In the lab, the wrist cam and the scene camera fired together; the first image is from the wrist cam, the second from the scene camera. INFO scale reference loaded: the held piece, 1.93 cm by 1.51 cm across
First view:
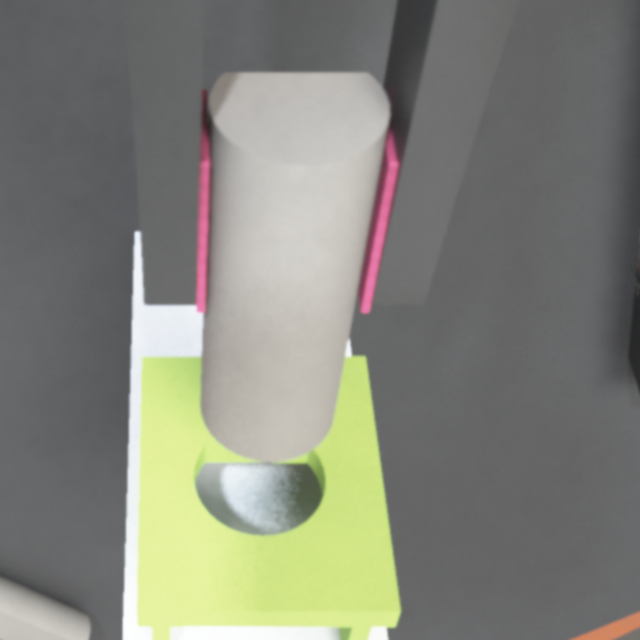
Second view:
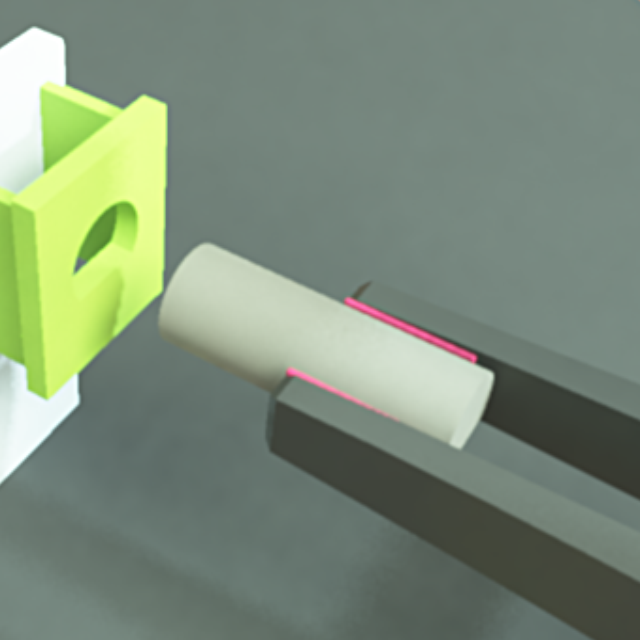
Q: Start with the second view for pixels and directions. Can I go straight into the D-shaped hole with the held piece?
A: Yes. It's lined up and straight, so slide it straight in.
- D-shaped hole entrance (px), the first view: (259, 477)
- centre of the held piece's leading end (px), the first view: (267, 405)
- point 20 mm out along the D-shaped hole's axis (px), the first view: (267, 401)
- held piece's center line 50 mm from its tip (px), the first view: (295, 137)
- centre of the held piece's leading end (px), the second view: (188, 292)
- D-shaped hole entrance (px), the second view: (106, 251)
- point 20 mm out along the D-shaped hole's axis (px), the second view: (196, 294)
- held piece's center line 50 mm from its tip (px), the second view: (441, 413)
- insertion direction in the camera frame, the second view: [-0.84, -0.38, 0.38]
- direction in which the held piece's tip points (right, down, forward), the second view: [-0.84, -0.38, 0.38]
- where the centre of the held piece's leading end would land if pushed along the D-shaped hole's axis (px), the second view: (106, 253)
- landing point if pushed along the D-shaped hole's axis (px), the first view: (259, 475)
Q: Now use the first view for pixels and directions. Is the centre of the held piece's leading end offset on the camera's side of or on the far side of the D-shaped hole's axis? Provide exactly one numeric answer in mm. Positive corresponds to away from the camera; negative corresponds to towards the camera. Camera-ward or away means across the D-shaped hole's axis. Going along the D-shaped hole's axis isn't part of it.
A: +0.3
